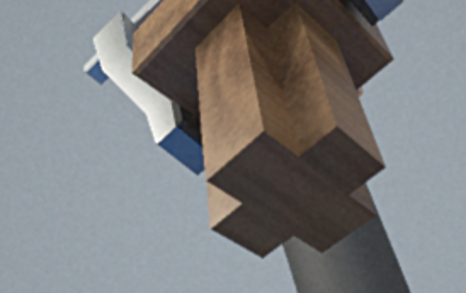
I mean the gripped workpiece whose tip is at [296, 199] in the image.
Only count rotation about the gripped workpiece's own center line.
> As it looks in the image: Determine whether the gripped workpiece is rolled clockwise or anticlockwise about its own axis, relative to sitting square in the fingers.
anticlockwise
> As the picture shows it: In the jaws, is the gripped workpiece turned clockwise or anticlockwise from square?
anticlockwise
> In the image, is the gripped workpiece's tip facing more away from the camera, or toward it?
toward
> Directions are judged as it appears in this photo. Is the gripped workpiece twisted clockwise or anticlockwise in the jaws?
anticlockwise
